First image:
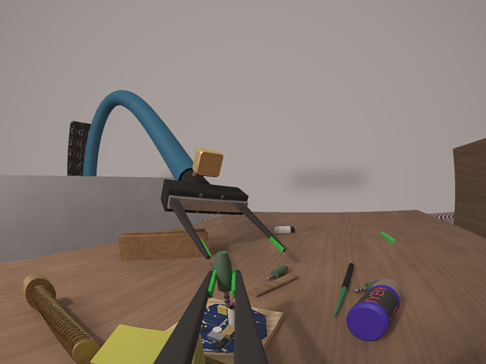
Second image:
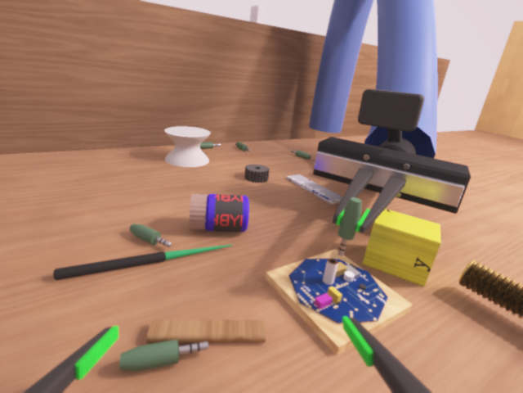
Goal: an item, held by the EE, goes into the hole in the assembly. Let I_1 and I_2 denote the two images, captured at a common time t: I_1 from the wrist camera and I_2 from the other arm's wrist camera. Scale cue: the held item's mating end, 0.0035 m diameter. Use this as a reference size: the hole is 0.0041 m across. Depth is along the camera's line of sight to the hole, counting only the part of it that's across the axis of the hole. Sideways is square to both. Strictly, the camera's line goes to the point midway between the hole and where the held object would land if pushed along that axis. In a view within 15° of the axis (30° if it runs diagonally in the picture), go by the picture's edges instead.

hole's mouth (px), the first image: (232, 306)
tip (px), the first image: (227, 306)
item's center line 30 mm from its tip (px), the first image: (223, 265)
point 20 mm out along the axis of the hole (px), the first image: (231, 281)
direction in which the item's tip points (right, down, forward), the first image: [0.07, 1.00, -0.01]
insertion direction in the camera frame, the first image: [0.03, 1.00, -0.01]
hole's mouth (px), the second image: (332, 261)
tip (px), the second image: (340, 254)
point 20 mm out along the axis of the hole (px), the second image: (339, 233)
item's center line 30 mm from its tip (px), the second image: (352, 212)
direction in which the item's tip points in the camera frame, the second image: [-0.14, 0.91, 0.39]
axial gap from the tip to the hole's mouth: 3.3 mm
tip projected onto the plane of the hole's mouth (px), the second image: (339, 259)
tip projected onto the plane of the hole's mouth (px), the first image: (228, 310)
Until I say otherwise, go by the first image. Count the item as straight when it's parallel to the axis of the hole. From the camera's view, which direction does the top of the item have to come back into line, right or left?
Right
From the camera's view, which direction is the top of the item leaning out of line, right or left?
Left
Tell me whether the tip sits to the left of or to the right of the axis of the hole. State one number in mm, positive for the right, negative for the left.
-3.0
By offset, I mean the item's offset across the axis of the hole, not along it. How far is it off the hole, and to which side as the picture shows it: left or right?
3.0 mm to the left
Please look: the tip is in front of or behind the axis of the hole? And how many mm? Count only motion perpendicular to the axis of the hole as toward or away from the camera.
in front, 4.8 mm
